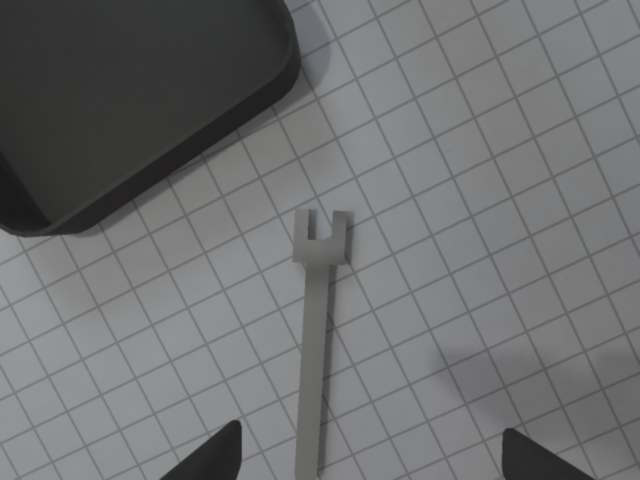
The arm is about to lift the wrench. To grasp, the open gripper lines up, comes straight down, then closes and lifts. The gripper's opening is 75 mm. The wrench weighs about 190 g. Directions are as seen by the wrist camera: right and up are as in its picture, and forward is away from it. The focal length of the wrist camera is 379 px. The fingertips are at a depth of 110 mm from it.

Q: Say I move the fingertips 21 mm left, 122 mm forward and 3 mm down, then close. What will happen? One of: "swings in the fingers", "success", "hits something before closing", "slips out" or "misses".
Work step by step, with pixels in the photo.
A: Open fingertips: (248, 341) and (371, 344)
Their height above the table: 13 mm
Way in: clear.
Between the pads: nothing. They close 5 mm short of it.
Answer: misses

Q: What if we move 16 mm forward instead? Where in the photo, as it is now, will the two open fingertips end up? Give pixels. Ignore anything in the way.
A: (251, 416) and (478, 423)
